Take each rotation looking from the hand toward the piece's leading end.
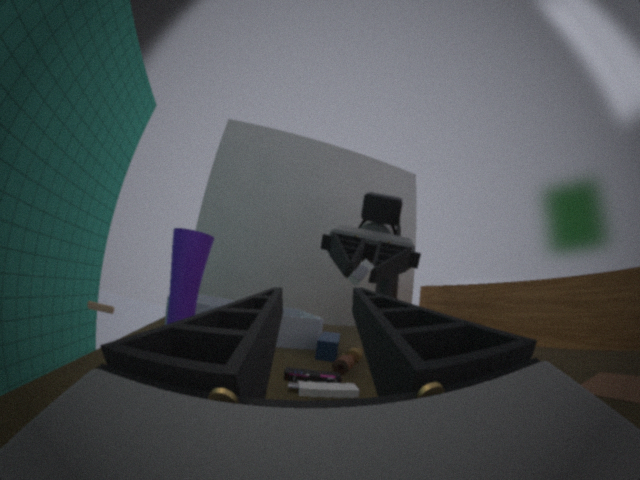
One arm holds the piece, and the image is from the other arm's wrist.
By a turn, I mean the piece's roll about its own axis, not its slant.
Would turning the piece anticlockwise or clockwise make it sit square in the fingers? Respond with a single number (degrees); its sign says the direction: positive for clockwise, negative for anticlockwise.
+31

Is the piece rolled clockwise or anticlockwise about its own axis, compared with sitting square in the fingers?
Anticlockwise
